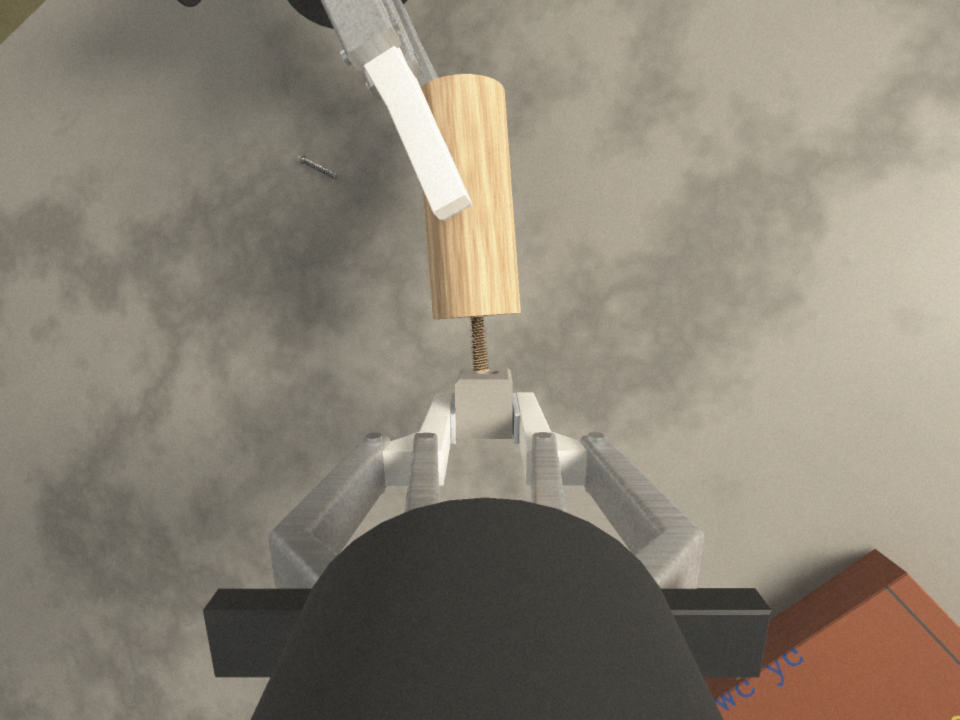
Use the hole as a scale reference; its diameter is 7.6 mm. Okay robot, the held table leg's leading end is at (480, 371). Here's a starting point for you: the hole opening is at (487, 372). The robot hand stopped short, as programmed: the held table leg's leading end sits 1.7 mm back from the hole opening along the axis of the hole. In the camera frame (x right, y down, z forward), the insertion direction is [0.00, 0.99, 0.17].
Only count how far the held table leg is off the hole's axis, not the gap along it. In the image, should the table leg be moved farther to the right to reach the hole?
Yes
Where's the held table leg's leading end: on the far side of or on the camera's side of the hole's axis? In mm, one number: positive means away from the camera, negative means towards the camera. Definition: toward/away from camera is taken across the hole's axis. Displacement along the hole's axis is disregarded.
-7
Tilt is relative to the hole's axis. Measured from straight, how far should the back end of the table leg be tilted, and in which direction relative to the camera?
5°, toward the camera
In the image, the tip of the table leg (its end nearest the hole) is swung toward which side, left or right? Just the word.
right
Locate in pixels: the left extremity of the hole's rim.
(477, 372)
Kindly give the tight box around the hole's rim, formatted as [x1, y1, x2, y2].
[477, 370, 498, 374]
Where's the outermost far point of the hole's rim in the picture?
(487, 370)
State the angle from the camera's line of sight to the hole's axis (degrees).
79
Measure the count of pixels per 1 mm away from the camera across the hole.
0.5
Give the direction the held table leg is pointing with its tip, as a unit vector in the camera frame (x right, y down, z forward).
[0.08, 0.99, 0.08]
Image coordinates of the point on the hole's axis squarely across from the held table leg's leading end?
(487, 367)
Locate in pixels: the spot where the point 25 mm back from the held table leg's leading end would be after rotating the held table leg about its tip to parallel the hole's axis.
(480, 299)
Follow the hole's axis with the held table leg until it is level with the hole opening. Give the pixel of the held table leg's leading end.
(480, 376)
